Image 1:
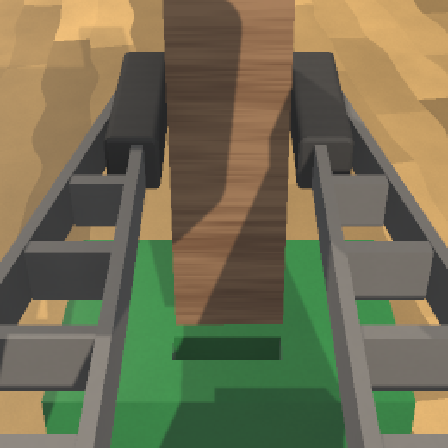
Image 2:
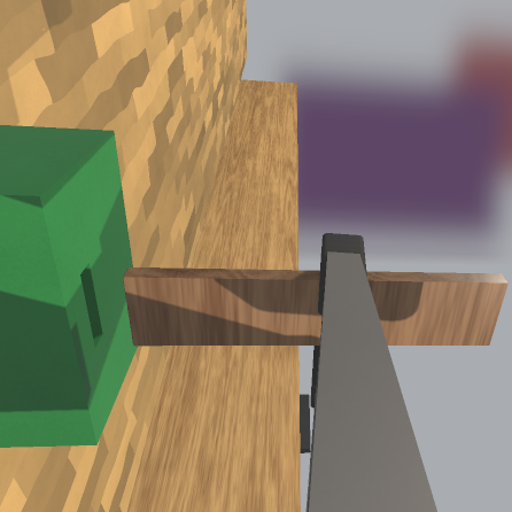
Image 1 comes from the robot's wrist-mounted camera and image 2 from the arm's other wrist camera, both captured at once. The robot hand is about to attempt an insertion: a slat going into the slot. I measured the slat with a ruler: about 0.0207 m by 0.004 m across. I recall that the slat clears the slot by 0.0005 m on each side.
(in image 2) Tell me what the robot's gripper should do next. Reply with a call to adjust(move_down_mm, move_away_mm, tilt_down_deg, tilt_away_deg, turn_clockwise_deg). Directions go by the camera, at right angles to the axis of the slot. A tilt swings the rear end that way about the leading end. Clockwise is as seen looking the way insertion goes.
adjust(-0.2, -0.3, 0, 0, 0)
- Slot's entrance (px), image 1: (227, 348)
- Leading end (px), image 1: (229, 316)
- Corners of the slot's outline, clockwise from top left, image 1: (174, 336), (280, 336), (282, 359), (172, 359)
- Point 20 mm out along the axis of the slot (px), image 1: (227, 273)
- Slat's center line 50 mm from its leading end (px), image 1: (228, 100)
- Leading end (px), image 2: (130, 307)
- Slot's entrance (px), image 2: (92, 306)
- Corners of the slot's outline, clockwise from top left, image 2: (89, 262), (102, 333), (95, 348), (80, 274)
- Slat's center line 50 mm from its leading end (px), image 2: (335, 309)
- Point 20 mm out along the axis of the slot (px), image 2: (178, 306)
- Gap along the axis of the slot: 8.7 mm
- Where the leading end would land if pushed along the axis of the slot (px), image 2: (92, 307)
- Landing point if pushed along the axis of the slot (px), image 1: (229, 347)
